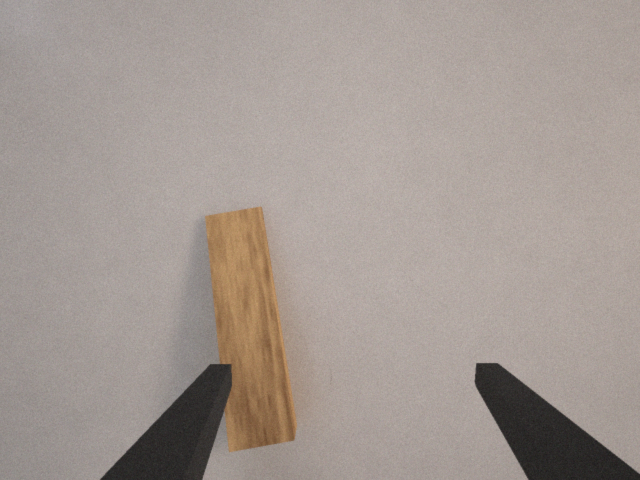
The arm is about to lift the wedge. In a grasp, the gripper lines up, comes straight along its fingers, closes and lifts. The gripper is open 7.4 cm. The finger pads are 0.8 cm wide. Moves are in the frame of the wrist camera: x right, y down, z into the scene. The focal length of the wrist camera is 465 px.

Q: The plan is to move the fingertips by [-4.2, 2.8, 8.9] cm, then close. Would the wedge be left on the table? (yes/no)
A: no
